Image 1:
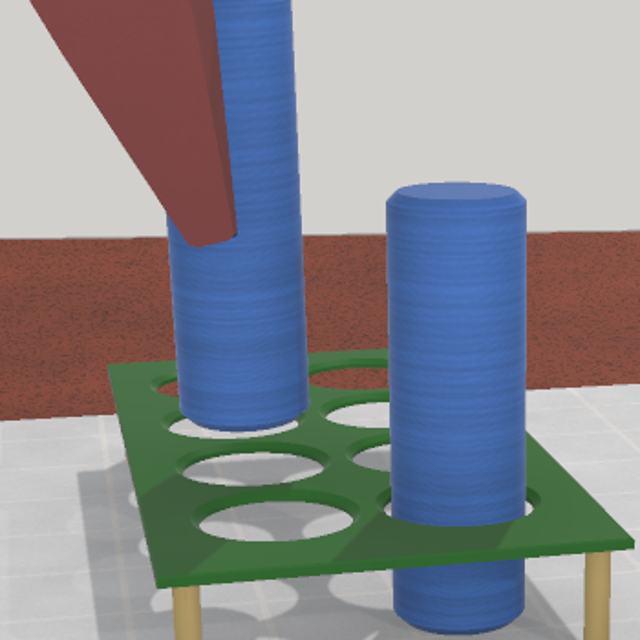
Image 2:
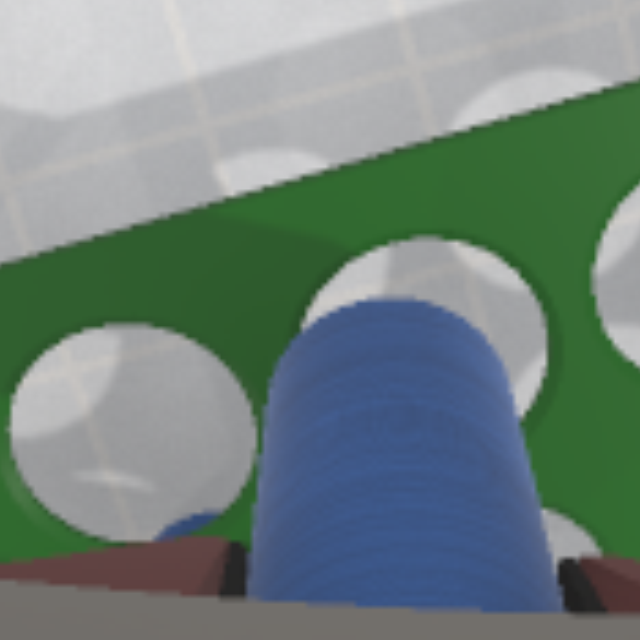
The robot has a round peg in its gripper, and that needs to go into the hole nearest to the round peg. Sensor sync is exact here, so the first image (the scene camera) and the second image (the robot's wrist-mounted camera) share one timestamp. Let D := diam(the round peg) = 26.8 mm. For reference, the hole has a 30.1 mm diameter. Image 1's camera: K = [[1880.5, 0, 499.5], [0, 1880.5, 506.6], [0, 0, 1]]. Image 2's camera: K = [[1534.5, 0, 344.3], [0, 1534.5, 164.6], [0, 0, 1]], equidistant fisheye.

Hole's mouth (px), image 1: (253, 462)
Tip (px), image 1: (245, 414)
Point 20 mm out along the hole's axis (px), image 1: (249, 371)
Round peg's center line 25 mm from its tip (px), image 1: (238, 297)
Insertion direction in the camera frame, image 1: [0.00, 0.95, 0.31]
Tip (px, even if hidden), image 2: (389, 404)
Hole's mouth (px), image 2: (424, 362)
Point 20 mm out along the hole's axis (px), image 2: (444, 437)
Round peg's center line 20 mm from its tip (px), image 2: (394, 488)
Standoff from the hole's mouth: 11.9 mm
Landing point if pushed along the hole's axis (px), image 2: (381, 361)
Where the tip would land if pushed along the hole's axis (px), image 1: (247, 469)
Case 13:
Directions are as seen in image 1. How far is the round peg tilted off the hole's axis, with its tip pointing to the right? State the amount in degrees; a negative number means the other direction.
0.8
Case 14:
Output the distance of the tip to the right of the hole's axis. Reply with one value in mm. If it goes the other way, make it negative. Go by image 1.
-1.2
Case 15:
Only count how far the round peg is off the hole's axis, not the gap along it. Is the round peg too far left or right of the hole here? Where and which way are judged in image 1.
left
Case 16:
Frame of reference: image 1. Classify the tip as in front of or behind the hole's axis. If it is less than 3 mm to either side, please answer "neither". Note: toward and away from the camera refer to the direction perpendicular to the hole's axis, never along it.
In front
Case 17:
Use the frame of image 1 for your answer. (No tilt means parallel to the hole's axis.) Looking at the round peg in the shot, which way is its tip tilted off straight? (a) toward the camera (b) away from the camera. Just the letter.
b
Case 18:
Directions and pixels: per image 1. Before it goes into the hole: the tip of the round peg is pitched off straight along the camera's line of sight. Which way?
Away from the lens
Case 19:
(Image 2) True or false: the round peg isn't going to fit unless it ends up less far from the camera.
False
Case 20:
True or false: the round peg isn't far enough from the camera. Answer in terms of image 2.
True
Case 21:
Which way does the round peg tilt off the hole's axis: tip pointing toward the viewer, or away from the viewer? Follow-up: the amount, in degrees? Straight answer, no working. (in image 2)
1.0° away
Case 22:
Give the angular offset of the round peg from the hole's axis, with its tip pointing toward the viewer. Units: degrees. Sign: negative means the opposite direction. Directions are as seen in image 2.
-1.0
